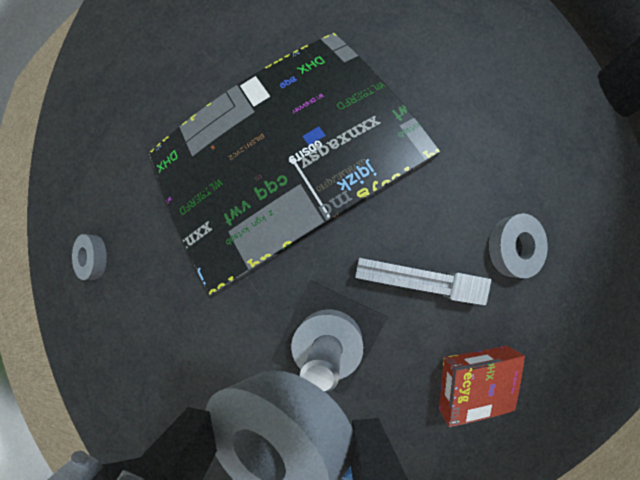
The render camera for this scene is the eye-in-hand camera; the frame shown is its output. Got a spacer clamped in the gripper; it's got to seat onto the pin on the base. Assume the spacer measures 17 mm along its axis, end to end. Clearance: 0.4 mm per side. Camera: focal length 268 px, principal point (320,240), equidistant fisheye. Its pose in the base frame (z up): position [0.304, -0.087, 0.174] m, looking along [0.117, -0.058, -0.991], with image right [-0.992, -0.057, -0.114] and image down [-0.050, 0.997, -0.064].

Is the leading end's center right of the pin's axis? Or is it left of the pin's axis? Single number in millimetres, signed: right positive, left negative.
-4
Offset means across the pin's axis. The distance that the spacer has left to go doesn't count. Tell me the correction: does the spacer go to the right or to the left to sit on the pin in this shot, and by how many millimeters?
To the right, 4 millimeters
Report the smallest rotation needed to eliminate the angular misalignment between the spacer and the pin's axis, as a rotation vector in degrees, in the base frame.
[0, -22, 0]
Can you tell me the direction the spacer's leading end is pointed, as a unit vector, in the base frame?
[-0.37, 0.01, -0.93]
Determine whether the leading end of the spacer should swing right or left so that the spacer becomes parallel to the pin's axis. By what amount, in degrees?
left, 21 deg
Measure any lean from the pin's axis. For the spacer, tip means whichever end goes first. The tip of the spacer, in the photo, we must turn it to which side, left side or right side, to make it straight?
left
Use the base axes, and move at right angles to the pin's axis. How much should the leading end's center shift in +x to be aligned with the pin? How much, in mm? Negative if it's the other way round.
-4
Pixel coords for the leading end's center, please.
(291,431)
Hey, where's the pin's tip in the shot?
(318,378)
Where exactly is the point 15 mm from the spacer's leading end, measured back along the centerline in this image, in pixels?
(261,454)
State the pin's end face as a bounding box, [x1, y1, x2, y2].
[303, 365, 334, 391]
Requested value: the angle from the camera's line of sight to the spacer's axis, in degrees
48 deg
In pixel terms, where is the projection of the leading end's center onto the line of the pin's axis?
(302,432)
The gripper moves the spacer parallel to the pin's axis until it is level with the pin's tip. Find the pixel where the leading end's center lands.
(310,378)
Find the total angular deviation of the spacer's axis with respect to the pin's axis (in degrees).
22 deg
